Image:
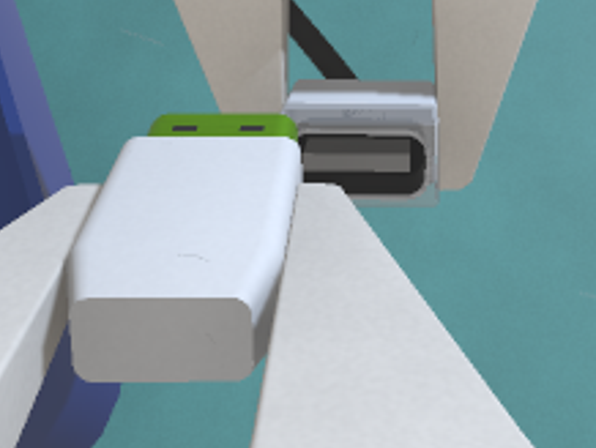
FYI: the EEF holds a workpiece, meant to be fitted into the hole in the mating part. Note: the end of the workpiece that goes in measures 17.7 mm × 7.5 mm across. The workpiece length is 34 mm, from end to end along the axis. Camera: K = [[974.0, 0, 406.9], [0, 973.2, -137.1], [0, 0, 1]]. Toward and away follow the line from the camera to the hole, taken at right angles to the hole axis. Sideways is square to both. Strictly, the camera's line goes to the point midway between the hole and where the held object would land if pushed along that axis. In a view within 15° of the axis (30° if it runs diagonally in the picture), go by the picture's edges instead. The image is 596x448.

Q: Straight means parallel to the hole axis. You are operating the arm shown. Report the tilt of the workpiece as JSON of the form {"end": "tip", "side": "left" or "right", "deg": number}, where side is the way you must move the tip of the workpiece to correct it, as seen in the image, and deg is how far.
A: {"end": "tip", "side": "right", "deg": 5.9}
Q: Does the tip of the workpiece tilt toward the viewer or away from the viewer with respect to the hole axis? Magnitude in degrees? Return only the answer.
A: 12.5 degrees toward
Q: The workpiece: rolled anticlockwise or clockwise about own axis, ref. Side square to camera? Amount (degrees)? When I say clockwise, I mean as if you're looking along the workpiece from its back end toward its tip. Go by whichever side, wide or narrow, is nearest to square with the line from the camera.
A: 17.7 degrees anticlockwise
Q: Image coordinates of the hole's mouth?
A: [356, 164]
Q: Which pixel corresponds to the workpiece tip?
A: [224, 140]
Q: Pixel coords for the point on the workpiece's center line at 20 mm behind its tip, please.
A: [192, 243]
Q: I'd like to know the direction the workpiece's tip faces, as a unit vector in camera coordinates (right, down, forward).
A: [-0.02, -0.24, 0.97]
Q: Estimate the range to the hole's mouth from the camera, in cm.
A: 13.3 cm
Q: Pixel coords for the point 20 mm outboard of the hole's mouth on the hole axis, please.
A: [346, 221]
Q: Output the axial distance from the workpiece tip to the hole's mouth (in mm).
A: 9.3
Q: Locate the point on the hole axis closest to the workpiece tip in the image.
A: [352, 188]
